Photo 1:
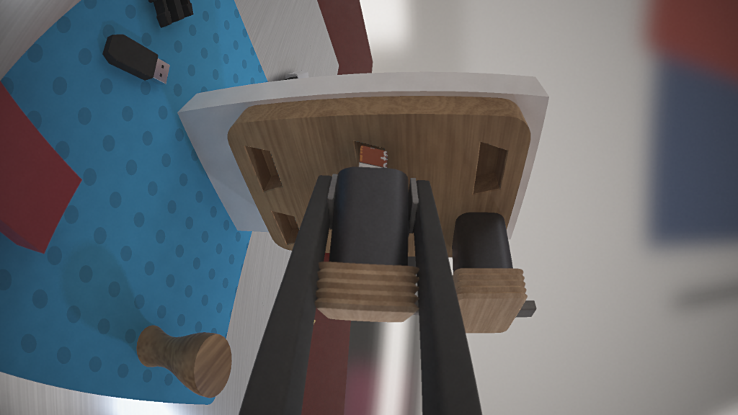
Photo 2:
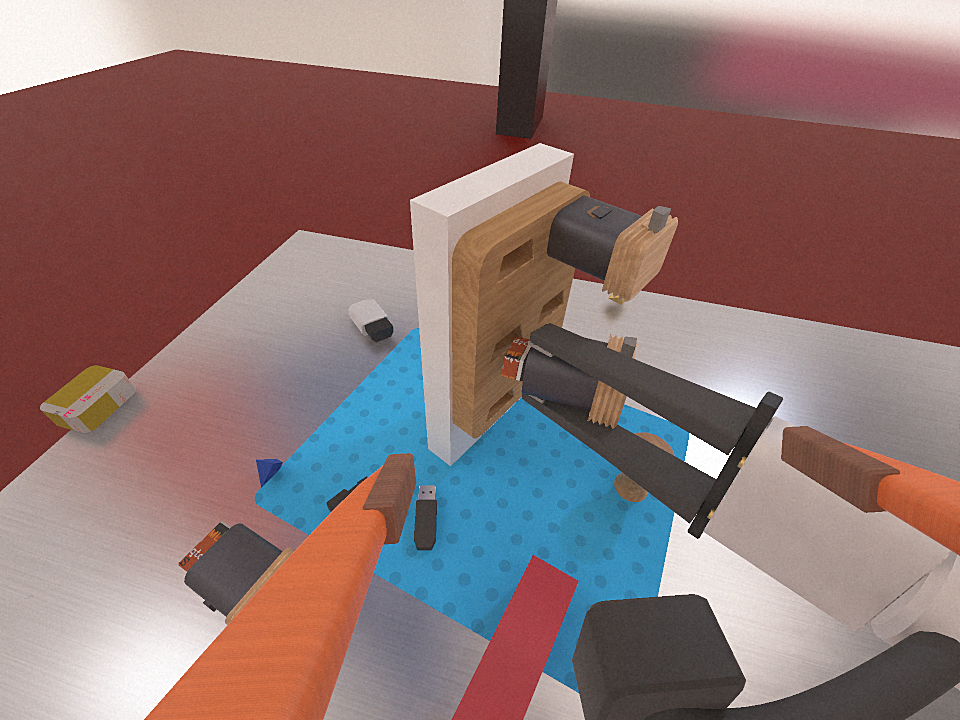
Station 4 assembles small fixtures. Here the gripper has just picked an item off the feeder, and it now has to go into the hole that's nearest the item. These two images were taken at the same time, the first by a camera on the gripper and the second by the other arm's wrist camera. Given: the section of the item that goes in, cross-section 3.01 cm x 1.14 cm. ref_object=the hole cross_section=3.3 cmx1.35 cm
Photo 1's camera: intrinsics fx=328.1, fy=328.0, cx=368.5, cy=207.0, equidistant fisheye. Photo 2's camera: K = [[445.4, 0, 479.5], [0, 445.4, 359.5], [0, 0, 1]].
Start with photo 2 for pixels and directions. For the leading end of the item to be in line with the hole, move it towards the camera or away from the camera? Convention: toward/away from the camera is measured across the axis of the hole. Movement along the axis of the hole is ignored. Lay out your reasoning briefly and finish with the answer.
Photo 2: leading end at [509, 353], hole at [507, 342]
Photo 1: leading end at [373, 164], hole at [371, 168]
Let g be the gap along the axis, d the offset away from photo 2's camera, and s the offset downward in photo 2
s ≈ 5.2 mm
In photo 2 it looks 4.1 mm out along the axis: 0.91 g + 0.4 d = 4.1
In photo 1 it looks 0.4 mm across the axis (right is positive): -0.55 d - 0.83 s = 0.4
Solving: g = 8.3 mm, d = -8.6 mm
Answer: away
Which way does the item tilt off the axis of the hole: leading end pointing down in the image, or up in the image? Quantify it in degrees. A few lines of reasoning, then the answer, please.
Leading end at [509, 353]
30 mm back along its center line: [559, 366]
If it were straight, that would be at [552, 378]
The difference has a component of 14.2 px up in the image
At about 1.77 px/mm, that's 14.2 / 1.77 = 8.0 mm
Its rear end leans asin(8.0 / 30) = 15° that way, so its leading end points down in the image
Answer: 15° down
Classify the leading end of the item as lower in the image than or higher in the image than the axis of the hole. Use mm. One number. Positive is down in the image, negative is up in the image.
5.2
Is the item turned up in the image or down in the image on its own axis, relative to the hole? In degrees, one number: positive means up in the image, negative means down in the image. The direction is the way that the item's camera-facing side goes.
8
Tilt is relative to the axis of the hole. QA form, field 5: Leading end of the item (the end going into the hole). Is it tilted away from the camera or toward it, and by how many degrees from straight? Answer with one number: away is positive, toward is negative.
-12°
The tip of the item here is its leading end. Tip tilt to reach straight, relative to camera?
12° away from the camera.
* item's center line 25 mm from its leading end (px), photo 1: [371, 214]
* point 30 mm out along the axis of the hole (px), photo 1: [363, 212]
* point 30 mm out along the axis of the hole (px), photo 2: [548, 366]
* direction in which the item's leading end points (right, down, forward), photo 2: [-0.94, -0.25, 0.25]
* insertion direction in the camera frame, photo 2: [-0.77, -0.47, 0.43]
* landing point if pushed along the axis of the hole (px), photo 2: [498, 347]
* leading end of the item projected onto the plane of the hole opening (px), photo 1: [375, 153]
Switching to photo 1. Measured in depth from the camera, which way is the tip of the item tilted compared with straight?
Toward the camera
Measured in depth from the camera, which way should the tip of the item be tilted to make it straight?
Away from the camera
